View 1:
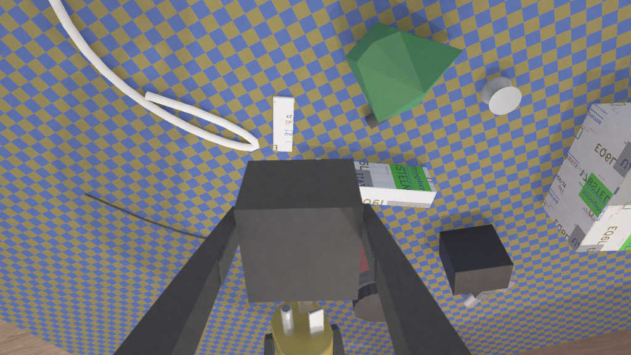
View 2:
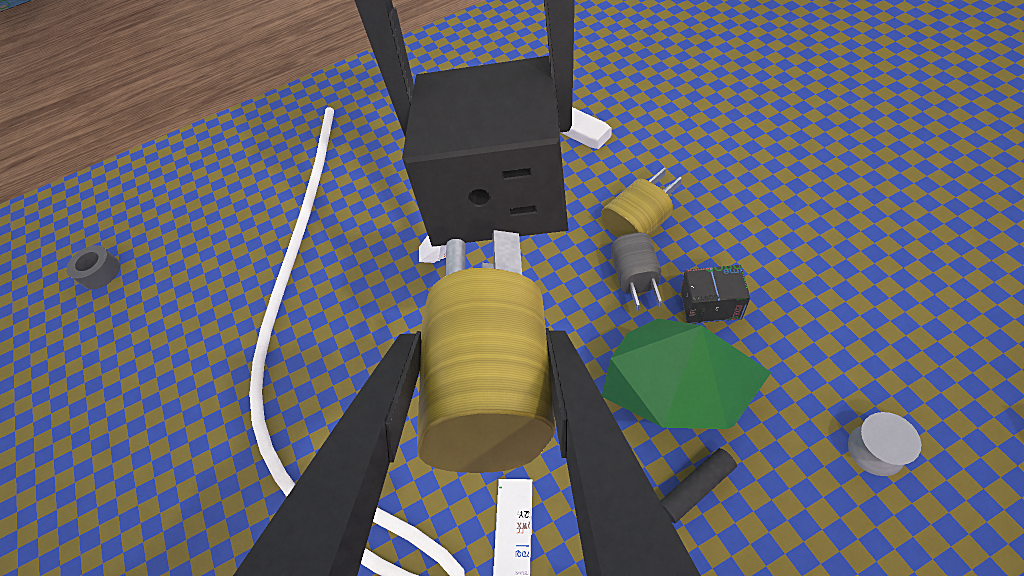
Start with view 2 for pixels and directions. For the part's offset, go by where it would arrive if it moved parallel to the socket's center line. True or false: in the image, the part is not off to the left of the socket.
False

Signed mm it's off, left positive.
6 mm

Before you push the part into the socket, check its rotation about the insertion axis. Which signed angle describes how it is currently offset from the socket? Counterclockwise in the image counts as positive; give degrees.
-22°

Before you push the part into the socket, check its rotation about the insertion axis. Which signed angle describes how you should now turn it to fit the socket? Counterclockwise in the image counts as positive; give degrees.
+22°

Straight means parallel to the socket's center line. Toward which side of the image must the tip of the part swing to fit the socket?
Right

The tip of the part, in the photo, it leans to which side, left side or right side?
left

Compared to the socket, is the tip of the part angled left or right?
Left.

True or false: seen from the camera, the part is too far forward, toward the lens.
False

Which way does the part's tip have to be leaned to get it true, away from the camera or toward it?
Away
